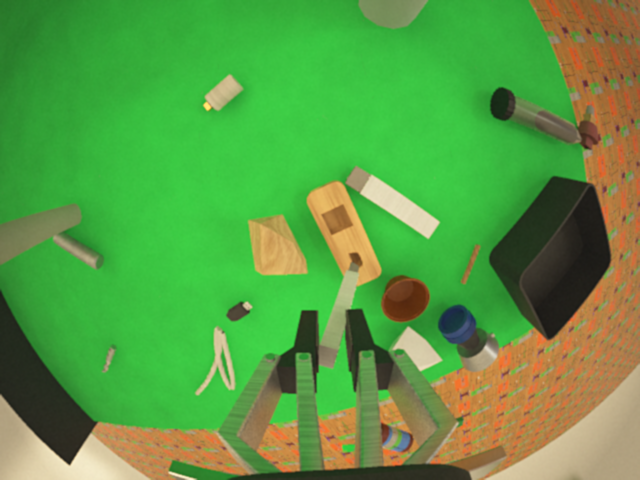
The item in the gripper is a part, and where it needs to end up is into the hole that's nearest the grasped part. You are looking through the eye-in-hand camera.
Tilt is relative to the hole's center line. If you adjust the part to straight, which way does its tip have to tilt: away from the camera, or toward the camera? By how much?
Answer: Away from the camera, 3.7 degrees

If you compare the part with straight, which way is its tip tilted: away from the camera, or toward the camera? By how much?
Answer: Toward the camera, 3.7 degrees

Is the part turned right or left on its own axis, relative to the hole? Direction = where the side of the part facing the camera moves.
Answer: Right

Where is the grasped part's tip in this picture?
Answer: (353, 271)

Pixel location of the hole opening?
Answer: (356, 260)

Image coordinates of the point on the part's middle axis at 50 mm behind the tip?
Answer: (341, 312)

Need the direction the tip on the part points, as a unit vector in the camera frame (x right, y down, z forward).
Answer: [0.26, -0.42, 0.87]

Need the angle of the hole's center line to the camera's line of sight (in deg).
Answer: 23.5 degrees

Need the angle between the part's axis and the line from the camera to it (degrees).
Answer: 33.2 degrees

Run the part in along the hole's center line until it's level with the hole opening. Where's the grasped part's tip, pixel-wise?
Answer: (352, 264)

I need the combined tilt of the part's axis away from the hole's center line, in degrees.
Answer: 16.2 degrees
